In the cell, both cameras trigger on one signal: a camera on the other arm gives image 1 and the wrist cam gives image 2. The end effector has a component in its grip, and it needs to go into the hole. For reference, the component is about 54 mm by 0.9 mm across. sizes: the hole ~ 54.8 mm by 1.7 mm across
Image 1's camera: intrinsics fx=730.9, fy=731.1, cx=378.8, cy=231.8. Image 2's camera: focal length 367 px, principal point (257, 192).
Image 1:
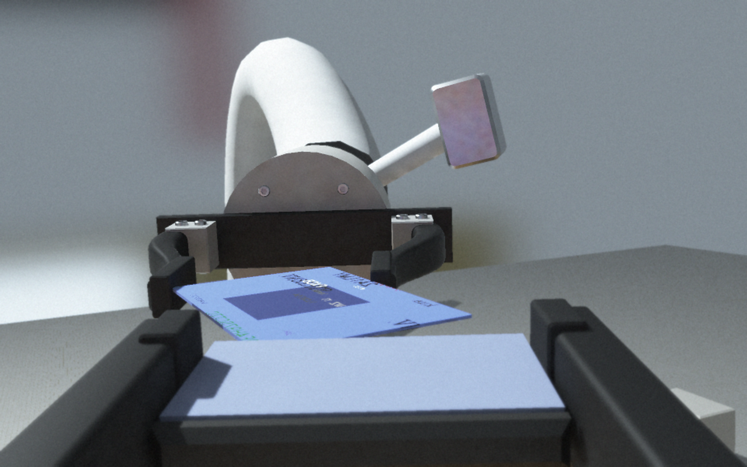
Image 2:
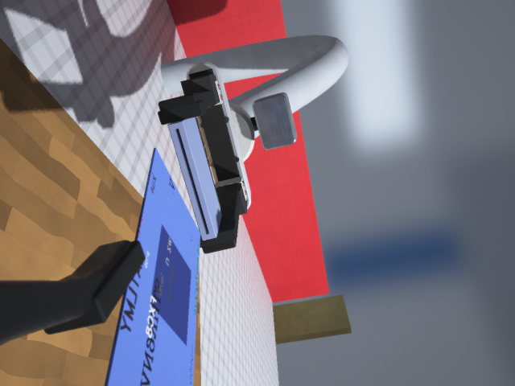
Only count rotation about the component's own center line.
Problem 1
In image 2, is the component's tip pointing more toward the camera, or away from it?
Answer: away

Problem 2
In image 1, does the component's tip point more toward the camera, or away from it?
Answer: toward

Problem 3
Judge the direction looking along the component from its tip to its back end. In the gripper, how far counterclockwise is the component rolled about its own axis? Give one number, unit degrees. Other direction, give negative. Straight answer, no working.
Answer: 1
